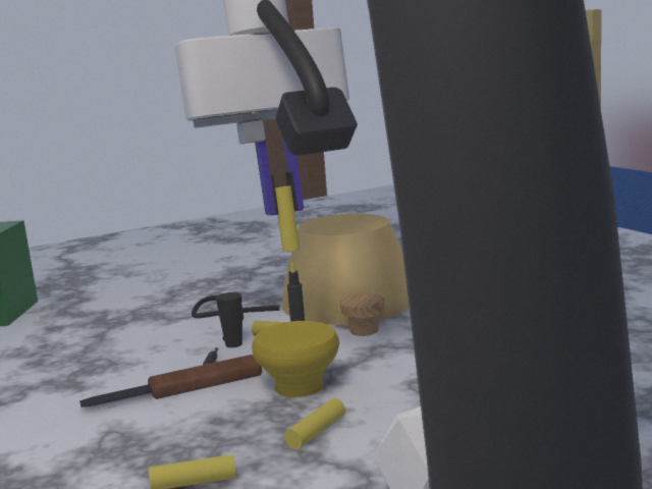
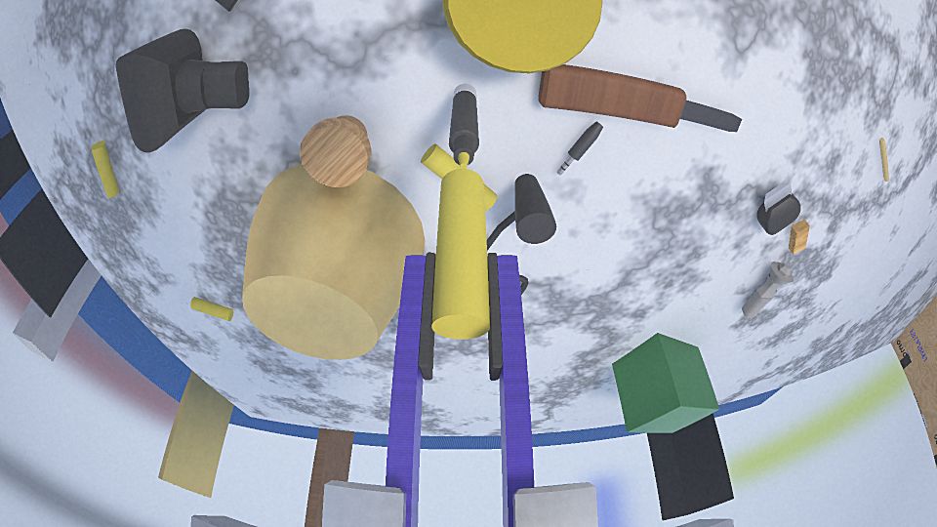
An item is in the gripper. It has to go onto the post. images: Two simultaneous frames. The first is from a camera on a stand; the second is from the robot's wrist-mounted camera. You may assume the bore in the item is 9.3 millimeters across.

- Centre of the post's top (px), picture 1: (292,263)
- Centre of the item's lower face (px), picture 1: (291,250)
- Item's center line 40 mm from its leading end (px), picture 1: (283,197)
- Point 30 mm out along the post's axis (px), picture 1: (288,224)
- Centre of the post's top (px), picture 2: (463,166)
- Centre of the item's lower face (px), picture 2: (462,184)
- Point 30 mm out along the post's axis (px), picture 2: (462,223)
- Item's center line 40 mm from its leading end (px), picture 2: (461,297)
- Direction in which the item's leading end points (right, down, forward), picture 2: [0.00, -0.81, 0.59]
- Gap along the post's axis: 10.1 mm
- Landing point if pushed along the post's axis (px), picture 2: (462,168)
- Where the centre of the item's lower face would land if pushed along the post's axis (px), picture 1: (292,263)

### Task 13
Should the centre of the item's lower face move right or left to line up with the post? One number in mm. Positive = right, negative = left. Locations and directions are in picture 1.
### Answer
0.0

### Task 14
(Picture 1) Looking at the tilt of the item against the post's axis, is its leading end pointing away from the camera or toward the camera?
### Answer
Toward

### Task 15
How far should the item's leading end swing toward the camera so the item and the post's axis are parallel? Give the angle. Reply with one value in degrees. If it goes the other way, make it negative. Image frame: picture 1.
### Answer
-7.6

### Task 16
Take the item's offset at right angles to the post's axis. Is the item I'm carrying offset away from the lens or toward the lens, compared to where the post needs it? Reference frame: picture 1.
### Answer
It's offset away from the lens.

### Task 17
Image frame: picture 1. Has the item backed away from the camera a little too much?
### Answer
Yes

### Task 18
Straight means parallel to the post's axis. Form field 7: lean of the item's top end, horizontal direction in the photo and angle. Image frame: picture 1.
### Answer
Left, 3.0°

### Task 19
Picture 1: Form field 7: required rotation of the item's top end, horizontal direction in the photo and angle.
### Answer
Right, 3.0°
